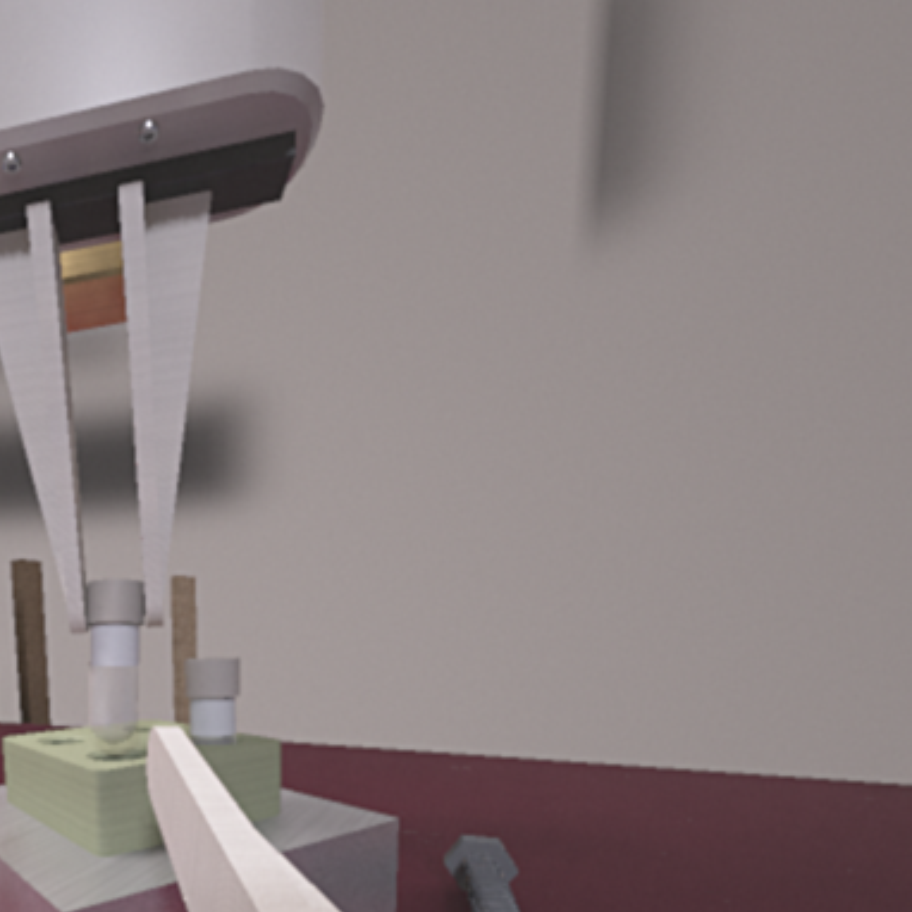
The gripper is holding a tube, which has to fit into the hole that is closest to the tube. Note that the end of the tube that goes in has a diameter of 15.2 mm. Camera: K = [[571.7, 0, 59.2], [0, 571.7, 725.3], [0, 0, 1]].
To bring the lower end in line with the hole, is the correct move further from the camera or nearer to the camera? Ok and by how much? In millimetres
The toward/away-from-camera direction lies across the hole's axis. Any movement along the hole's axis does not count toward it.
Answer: Unclear from this view: somewhere between 11.0 mm nearer and 5.0 mm further. I'd look again from closer, or from another side.
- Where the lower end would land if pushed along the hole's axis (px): [113, 754]
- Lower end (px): [112, 743]
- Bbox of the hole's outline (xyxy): [90, 749, 145, 760]
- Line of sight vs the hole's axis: 79°

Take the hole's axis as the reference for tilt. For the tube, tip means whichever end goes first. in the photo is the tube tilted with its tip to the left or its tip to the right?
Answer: left

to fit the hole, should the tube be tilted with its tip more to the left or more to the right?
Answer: right
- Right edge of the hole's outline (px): [145, 753]
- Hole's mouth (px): [118, 754]
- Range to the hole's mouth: 18.3 cm
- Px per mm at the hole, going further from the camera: 0.6
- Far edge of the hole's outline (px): [117, 749]
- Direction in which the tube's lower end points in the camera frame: [-0.01, 1.00, 0.09]
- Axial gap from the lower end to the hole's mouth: 3.6 mm
